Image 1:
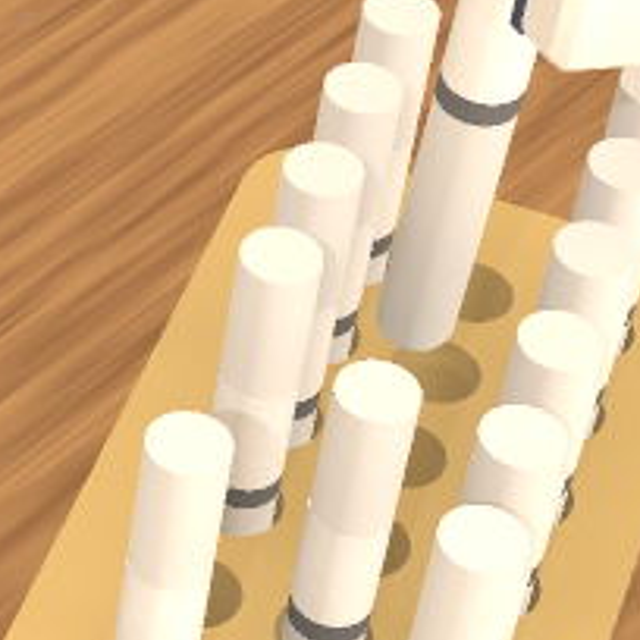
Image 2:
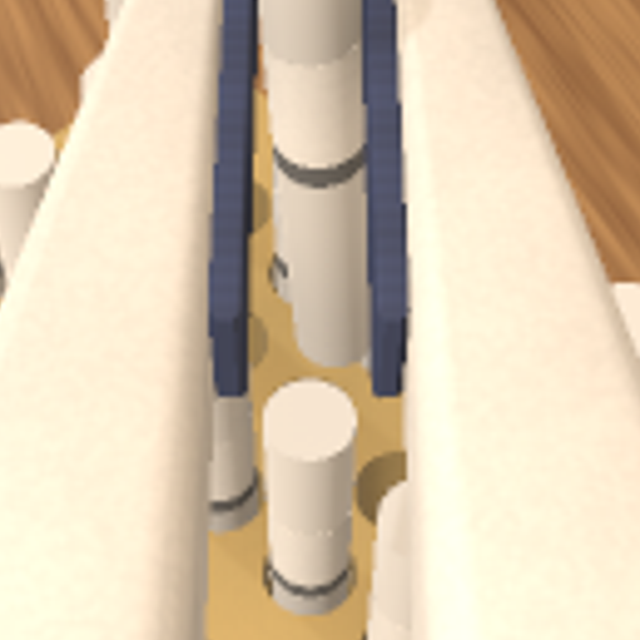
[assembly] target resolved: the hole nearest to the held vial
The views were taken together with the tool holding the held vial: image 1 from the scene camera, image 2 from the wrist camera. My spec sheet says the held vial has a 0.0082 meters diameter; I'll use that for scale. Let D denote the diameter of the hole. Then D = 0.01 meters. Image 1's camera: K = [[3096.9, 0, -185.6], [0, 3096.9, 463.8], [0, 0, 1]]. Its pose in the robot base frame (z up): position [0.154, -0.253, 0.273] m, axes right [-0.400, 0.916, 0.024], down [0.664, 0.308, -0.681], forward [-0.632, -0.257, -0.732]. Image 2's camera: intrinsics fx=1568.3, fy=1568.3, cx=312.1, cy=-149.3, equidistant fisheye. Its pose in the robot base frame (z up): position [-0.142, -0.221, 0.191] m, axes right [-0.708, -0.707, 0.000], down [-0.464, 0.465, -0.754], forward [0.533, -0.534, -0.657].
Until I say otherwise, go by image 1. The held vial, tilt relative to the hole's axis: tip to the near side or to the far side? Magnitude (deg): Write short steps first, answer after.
If it were straight, the held vial would be seen about 47° from end-on
It's seen about 45° from end-on
Its upper end leans 47 - 45 = 2° to the near side, so its tip points to the far side
=> far side, 2°
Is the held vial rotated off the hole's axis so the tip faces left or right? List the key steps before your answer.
Tip at [413, 325]
30 mm back along its center line: [473, 113]
If it were straight, that would be at [464, 103]
The difference has a component of 10.7 px right
At about 10.54 px/mm, that's 10.7 / 10.54 = 1.0 mm
Its upper end leans asin(1.0 / 30) = 2° that way, so its tip points left
=> left
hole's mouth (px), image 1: [400, 454]
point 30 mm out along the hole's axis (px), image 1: [448, 248]
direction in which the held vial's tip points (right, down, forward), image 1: [-0.05, 0.65, 0.76]
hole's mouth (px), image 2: [310, 415]
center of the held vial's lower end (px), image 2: [335, 337]
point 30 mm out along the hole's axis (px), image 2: [309, 269]
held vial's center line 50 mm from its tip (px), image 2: [310, 12]
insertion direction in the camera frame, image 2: [0.00, 0.75, 0.66]
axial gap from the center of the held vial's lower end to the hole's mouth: 16.9 mm
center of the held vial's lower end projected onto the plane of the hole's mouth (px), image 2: [333, 414]
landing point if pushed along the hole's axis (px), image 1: [387, 437]
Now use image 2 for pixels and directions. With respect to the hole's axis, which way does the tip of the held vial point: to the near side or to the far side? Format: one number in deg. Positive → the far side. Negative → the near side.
0
